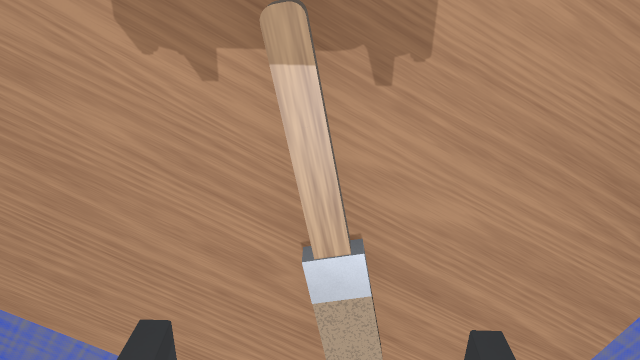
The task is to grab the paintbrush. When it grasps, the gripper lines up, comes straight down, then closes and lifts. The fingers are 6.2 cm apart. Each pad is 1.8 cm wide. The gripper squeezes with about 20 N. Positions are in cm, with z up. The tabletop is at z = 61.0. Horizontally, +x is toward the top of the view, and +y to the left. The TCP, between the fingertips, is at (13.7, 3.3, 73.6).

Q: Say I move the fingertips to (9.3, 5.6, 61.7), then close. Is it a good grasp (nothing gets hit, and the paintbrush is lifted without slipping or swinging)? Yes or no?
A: No
